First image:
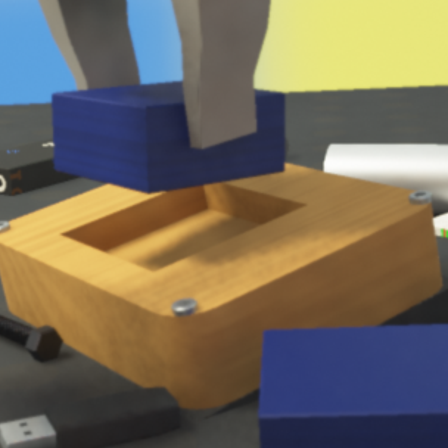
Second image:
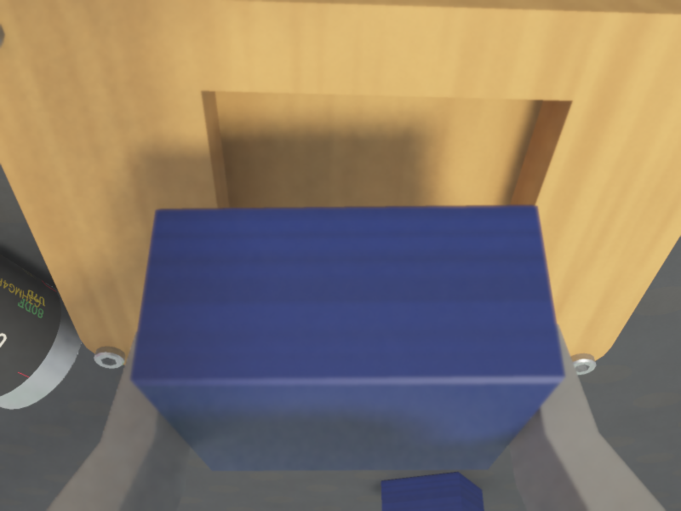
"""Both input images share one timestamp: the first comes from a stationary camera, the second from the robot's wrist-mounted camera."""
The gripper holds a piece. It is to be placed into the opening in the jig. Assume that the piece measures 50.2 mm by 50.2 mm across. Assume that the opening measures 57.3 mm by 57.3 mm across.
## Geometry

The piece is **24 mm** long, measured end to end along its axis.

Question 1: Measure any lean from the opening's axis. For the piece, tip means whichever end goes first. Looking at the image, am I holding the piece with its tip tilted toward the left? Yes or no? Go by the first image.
Yes
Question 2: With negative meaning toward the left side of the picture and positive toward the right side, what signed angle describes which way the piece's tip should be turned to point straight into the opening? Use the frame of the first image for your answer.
+10°
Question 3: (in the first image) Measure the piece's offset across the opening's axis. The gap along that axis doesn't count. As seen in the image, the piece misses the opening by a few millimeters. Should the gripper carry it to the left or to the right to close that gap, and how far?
To the right, 1 mm
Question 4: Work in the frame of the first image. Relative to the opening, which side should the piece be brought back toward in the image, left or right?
Right
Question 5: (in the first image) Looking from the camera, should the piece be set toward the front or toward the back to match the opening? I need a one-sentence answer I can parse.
It should be set toward the back.
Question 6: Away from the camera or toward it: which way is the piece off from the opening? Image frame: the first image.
toward
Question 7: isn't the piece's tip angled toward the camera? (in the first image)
yes
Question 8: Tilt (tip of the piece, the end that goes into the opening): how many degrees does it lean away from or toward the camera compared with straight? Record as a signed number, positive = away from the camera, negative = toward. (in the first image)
-6°
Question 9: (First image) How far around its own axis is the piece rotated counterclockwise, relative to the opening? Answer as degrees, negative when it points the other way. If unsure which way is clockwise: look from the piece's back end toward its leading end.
+3
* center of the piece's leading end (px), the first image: x=168, y=171
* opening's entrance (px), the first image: x=180, y=219
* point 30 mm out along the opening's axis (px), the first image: x=161, y=129
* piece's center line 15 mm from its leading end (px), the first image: x=167, y=122
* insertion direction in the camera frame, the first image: [0.19, 0.94, 0.27]
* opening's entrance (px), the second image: x=374, y=222
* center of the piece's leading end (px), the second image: x=347, y=287
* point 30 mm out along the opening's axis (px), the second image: x=381, y=362
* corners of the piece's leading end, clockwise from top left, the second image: x=161, y=208, x=531, y=204, x=474, y=341, x=222, y=343
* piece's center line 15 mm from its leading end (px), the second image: x=348, y=375
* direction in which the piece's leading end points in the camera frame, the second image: [0.00, -0.88, 0.48]
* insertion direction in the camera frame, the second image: [-0.01, -0.76, 0.65]
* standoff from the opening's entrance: 18 mm
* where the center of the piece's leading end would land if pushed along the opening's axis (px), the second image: x=346, y=207
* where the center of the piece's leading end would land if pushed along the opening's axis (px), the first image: x=179, y=227
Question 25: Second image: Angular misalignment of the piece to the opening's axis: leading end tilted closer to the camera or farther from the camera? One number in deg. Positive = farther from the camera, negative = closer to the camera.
-12
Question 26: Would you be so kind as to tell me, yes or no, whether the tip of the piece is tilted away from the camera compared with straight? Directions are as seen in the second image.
No
